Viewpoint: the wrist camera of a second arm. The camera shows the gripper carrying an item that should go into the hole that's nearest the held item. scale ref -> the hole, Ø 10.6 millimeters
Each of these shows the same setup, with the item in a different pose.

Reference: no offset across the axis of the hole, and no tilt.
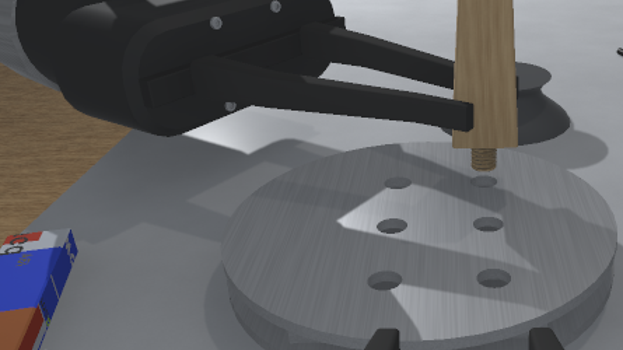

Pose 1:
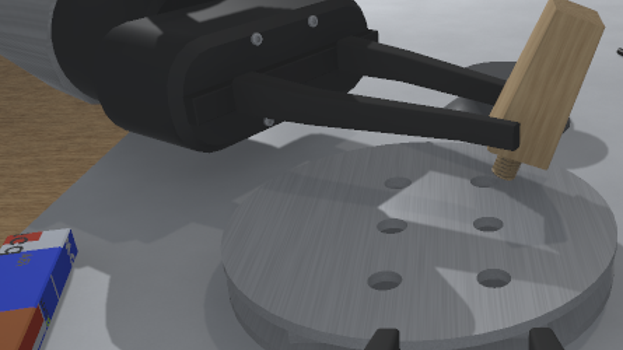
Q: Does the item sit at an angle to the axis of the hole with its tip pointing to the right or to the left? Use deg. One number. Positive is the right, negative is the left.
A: -21
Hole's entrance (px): (483, 181)

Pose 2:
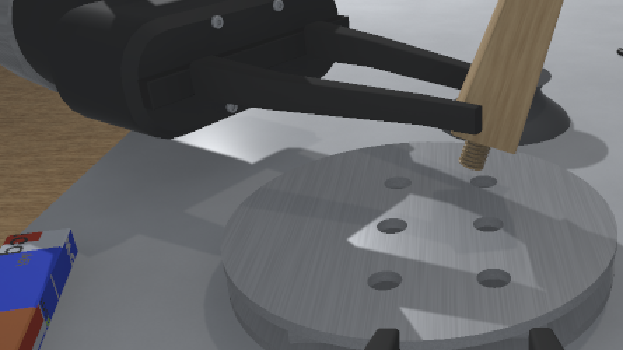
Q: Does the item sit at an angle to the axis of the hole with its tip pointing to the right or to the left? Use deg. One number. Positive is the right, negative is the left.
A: -19
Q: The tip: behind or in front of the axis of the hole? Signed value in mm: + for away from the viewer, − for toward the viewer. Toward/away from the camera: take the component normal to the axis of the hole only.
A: -8
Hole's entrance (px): (483, 181)

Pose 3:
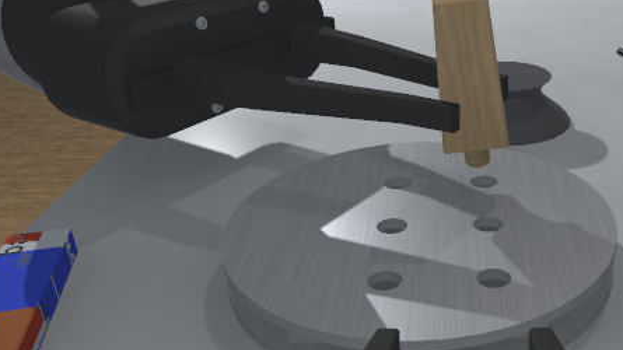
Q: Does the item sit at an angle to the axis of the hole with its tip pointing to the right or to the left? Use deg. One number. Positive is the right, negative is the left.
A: 5
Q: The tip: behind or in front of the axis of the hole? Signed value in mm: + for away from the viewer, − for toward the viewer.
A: 1
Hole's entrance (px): (483, 181)

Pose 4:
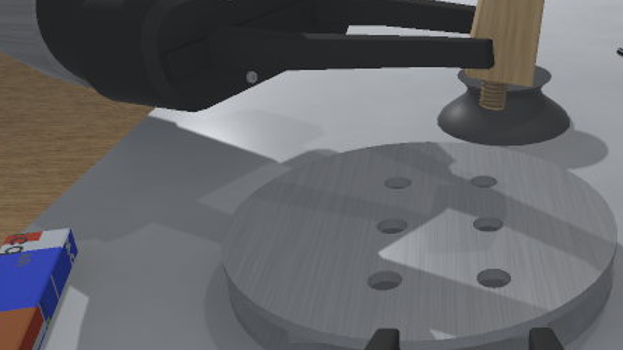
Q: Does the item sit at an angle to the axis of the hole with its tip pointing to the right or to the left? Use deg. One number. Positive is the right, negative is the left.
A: -9
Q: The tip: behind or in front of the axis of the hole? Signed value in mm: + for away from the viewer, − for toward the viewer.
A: 5
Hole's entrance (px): (483, 181)

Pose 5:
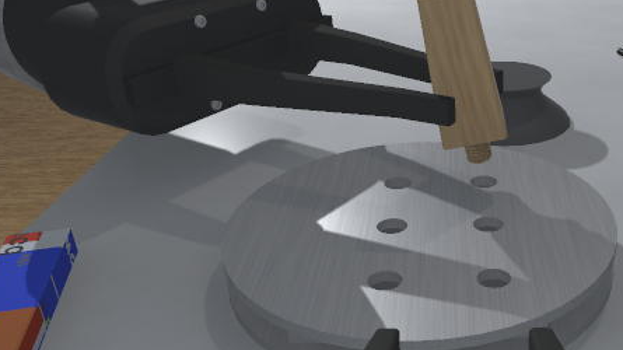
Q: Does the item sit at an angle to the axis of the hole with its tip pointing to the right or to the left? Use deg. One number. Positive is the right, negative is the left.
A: 10
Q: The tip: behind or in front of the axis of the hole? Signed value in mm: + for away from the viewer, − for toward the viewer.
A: 3
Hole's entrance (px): (483, 181)
